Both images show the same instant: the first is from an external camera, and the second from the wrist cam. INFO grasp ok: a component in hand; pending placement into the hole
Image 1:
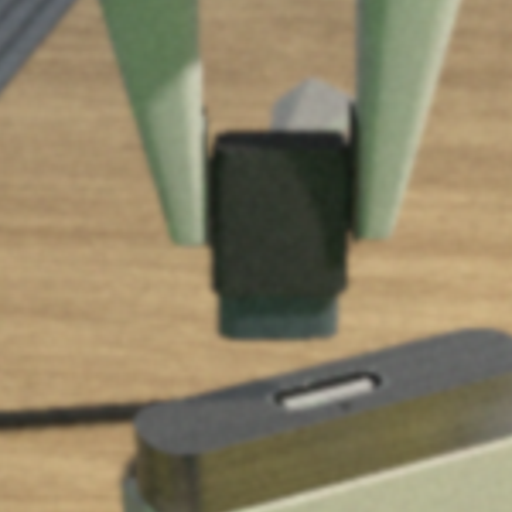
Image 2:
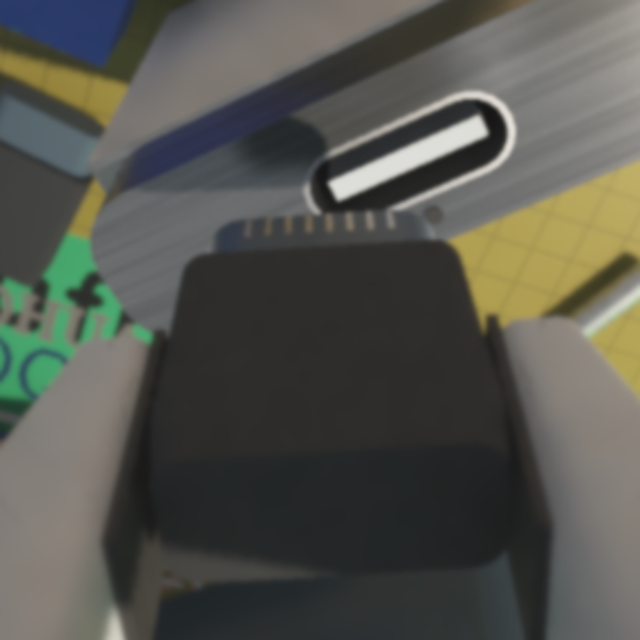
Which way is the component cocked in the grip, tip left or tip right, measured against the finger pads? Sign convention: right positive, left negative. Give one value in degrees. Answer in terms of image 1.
-1
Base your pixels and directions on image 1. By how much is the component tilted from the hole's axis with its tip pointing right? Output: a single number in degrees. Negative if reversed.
-2
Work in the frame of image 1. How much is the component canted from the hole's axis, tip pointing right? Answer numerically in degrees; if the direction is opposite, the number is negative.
-2
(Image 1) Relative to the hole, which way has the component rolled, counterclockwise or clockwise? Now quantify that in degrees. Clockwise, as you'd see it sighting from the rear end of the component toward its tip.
23° clockwise
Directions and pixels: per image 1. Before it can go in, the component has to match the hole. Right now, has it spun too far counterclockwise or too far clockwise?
clockwise
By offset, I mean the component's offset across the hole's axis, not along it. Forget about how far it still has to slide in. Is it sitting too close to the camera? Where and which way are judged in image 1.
Yes
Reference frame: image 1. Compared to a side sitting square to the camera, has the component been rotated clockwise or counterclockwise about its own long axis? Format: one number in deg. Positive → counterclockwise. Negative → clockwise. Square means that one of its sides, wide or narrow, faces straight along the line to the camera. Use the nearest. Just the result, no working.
4
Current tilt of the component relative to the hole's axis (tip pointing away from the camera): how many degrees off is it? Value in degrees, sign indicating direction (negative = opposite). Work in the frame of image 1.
-1
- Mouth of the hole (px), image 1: [327, 389]
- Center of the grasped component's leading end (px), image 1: [277, 332]
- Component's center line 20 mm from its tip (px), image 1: [279, 226]
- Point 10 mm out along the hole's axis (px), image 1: [327, 340]
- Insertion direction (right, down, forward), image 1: [0.03, 0.85, 0.52]
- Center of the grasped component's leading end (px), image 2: [321, 250]
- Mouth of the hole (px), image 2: [407, 162]
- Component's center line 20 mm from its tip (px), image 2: [326, 371]
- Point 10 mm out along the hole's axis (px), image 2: [413, 204]
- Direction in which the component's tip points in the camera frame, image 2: [0.00, -0.43, 0.90]
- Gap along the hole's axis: 1.3 cm
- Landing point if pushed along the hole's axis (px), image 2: [323, 189]
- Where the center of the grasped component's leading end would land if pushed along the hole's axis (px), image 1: [279, 398]
